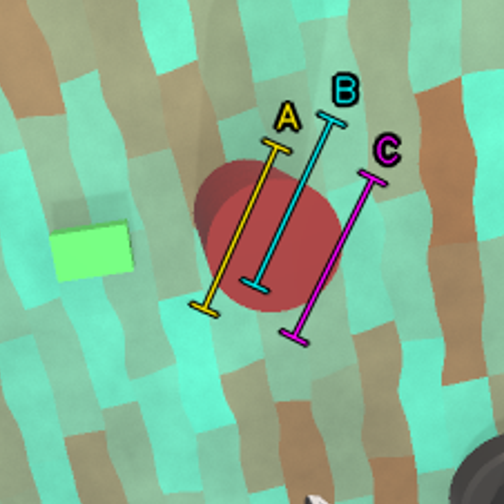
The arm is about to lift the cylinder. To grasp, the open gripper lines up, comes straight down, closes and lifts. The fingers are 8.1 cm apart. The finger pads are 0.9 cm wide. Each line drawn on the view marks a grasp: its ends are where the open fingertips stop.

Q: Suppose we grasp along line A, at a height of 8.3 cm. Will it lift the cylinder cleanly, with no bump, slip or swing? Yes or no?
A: Yes
